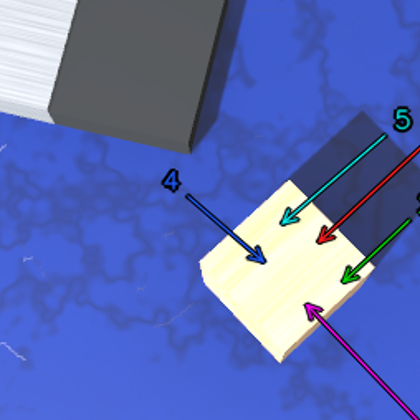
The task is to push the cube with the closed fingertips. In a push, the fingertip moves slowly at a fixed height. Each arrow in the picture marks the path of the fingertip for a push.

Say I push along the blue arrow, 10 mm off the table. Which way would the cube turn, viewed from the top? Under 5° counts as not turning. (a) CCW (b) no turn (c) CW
b
